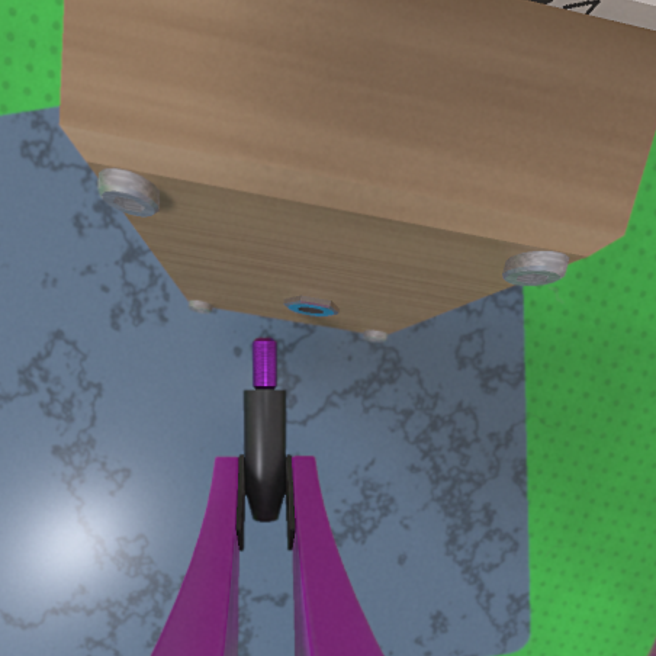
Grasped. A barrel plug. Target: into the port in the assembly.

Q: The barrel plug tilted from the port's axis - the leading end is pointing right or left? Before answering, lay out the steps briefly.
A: Leading end at (264, 338)
30 mm back along its center line: (265, 473)
If it were straight, that would be at (245, 471)
The difference has a component of 19.9 px right
At about 4.31 px/mm, that's 19.9 / 4.31 = 4.6 mm
Its tail end leans asin(4.6 / 30) = 9° that way, so its leading end points left
So: left
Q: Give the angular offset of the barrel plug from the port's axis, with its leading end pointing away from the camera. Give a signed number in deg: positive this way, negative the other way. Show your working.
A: If it were straight, the barrel plug would be seen about 83° from end-on
It's seen about 82° from end-on
Its tail end leans 83 - 82 = 1° toward the camera, so its leading end points away from the camera
So: 1
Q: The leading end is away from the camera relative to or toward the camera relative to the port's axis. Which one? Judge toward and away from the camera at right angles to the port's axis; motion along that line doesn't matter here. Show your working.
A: Leading end at (264, 338), port at (310, 310)
Gap along the axis ≈ 8.5 mm
Pushed straight in, it lands at (270, 297)
Its miss has a component of 6.6 px toward the camera
Scale that way ≈ 1.05 px/mm
Offset = 6.6 / 1.05 = 6.3 mm
So: toward
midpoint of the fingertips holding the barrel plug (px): (265, 467)
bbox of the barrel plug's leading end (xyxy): [255, 337, 273, 339]
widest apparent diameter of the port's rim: 26 px
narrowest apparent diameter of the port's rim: 6 px
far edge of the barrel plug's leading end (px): (264, 339)
